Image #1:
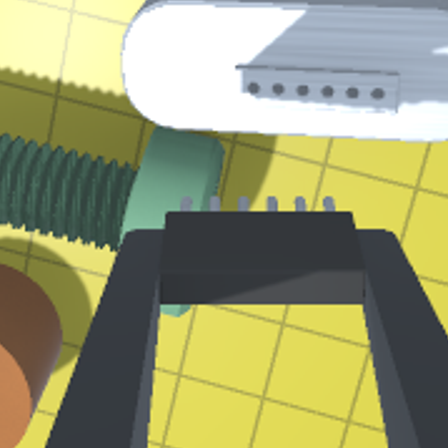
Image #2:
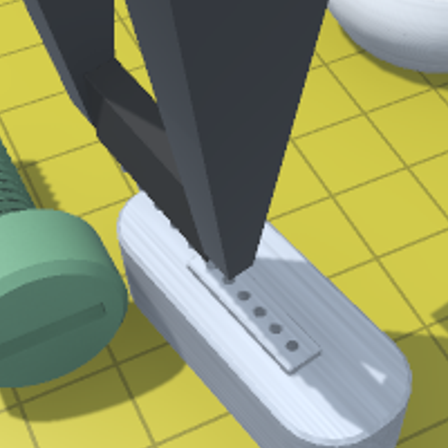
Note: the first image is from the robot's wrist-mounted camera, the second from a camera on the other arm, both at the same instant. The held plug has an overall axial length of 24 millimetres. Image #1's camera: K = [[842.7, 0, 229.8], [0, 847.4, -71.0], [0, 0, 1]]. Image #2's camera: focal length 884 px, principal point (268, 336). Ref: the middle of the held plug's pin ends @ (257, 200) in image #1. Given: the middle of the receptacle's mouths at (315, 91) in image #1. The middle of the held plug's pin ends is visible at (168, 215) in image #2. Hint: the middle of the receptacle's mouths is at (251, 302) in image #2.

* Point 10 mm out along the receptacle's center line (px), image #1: (314, 111)
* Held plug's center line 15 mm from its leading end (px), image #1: (260, 253)
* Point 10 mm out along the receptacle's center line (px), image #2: (251, 272)
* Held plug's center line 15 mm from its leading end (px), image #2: (161, 162)
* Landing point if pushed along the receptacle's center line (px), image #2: (180, 299)
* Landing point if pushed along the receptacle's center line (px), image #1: (267, 137)
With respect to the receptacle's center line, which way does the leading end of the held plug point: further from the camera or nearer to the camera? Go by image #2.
Further
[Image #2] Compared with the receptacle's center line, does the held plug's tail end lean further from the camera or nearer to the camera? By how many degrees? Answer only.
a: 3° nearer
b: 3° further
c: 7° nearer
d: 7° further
c
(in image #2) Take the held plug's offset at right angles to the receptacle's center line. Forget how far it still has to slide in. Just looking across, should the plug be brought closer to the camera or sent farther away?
closer
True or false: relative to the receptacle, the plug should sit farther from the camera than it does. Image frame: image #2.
False
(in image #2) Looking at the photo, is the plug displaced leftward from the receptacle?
Yes
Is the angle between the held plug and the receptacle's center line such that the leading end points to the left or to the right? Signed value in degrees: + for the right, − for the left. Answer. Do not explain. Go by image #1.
-7
